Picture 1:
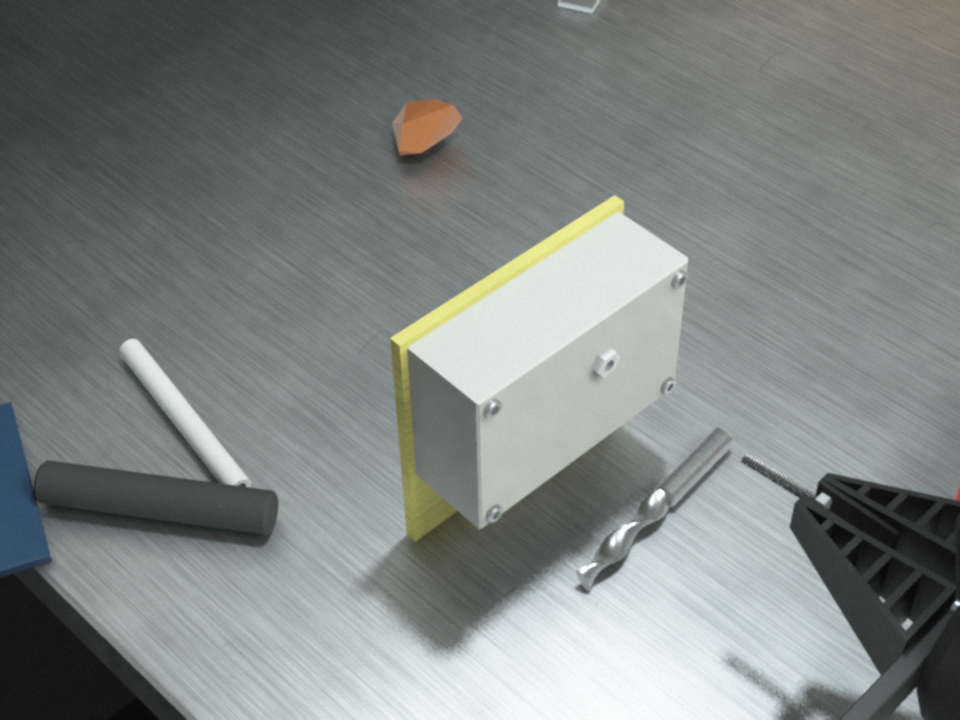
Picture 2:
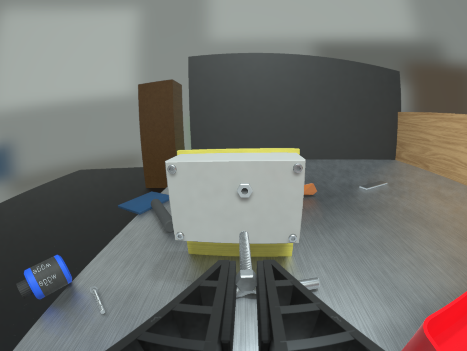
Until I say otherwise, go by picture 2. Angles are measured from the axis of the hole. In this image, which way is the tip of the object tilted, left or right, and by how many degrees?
Left, 4 degrees
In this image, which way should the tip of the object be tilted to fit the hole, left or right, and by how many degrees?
Right, 4 degrees
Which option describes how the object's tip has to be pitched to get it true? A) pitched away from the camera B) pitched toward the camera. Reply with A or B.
B
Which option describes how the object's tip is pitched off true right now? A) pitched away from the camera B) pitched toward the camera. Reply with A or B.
A
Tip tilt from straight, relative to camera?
2° away from the camera.
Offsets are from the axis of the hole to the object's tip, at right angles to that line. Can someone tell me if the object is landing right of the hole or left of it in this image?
It's landing right of it.
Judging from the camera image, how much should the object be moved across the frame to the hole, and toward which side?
2.2 mm toward the left
